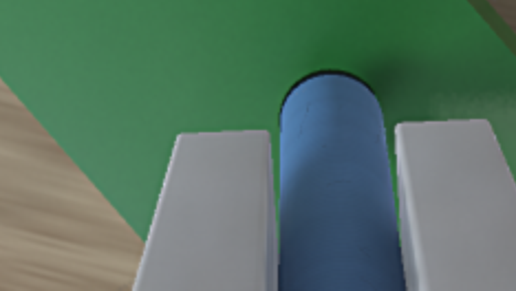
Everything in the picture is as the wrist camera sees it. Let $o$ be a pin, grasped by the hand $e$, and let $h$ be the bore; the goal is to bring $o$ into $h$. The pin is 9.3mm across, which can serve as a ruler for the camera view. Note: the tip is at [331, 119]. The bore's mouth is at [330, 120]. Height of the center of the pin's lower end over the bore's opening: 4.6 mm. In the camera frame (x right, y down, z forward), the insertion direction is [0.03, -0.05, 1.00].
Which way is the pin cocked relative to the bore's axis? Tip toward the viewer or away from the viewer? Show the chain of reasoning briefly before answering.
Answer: If it were straight, the pin would be seen about 17° from end-on
It's seen about 25° from end-on
Its rear end leans 25 - 17 = 8° away from the viewer, so its tip points toward the viewer
Answer: Toward
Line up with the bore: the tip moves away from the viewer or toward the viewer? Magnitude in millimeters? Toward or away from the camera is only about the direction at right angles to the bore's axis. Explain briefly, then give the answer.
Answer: Tip at [331, 119], bore at [330, 120]
Gap along the axis ≈ 4.6 mm
Pushed straight in, it lands at [330, 105]
Its miss has a component of 15.3 px toward the viewer
Scale that way ≈ 10.39 px/mm
Offset = 15.3 / 10.39 = 1.5 mm
Answer: Away, 1.5 mm
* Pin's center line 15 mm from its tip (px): [336, 199]
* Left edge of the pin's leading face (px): [289, 123]
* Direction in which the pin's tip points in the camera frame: [0.03, -0.20, 0.98]
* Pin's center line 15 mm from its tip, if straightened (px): [337, 173]
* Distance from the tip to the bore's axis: 1.5 mm
